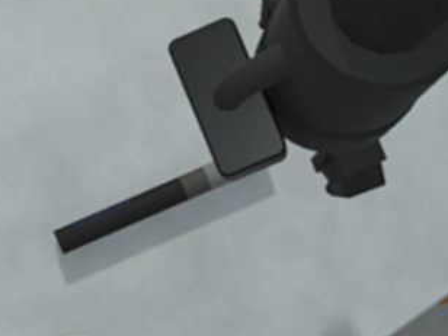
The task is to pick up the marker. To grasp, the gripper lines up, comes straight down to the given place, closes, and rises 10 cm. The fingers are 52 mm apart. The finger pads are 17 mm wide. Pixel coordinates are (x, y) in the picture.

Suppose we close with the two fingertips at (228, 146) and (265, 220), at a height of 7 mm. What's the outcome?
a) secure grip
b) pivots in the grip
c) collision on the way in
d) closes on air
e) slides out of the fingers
a
